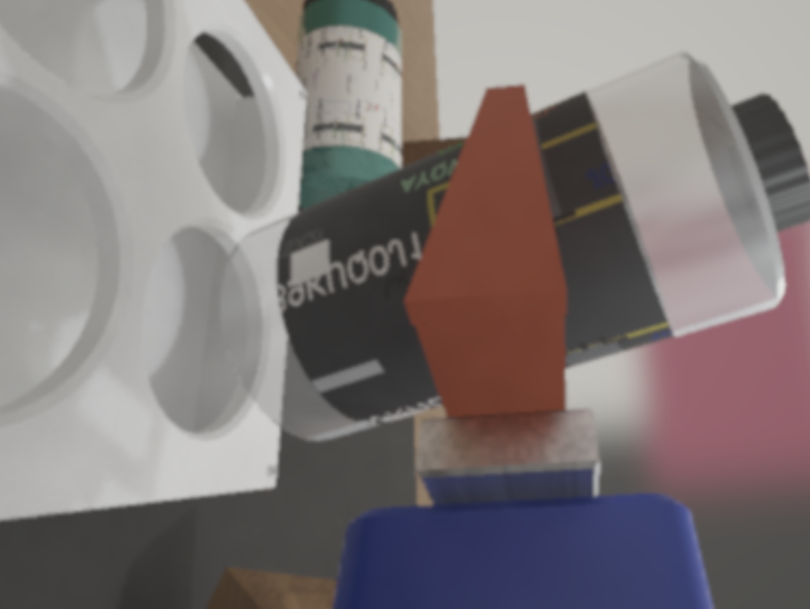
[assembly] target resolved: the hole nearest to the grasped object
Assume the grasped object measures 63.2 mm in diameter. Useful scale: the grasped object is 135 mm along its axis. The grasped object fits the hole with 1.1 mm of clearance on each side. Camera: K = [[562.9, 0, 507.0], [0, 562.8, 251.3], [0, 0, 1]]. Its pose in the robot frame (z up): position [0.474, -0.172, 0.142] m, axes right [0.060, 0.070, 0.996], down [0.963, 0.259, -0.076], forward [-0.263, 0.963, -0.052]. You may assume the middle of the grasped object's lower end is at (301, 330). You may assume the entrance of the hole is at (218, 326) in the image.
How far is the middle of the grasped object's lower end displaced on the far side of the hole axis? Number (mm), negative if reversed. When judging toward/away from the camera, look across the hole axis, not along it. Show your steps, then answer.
Leading end at (301, 330), hole at (218, 326)
Gap along the axis ≈ 33.0 mm
Pushed straight in, it lands at (191, 338)
Its miss has a component of 26.9 px nearer to the camera
Scale that way ≈ 1.94 px/mm
Offset = 26.9 / 1.94 = 13.9 mm
So: -13.9
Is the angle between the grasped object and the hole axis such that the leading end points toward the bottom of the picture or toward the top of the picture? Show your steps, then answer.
Leading end at (301, 330)
50 mm back along its center line: (455, 275)
If it were straight, that would be at (472, 318)
The difference has a component of 42.9 px toward the top of the picture
At about 3.62 px/mm, that's 42.9 / 3.62 = 11.9 mm
Its tail end leans asin(11.9 / 50) = 14° that way, so its leading end points toward the bottom of the picture
So: down
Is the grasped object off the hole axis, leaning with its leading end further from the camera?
yes
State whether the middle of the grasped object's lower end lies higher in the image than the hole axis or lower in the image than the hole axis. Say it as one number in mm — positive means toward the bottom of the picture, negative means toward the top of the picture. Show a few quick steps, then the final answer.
Leading end at (301, 330), hole at (218, 326)
Gap along the axis ≈ 33.0 mm
Pushed straight in, it lands at (191, 338)
Its miss has a component of 10.3 px toward the bottom of the picture
Scale that way ≈ 3.3 px/mm
Offset = 10.3 / 3.3 = 3.1 mm
So: 3.1
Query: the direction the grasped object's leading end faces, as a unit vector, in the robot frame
[0.20, 0.26, -0.95]
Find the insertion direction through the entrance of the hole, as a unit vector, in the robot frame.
[0.00, 0.00, -1.00]
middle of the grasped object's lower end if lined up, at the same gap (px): (319, 318)
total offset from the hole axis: 14.2 mm
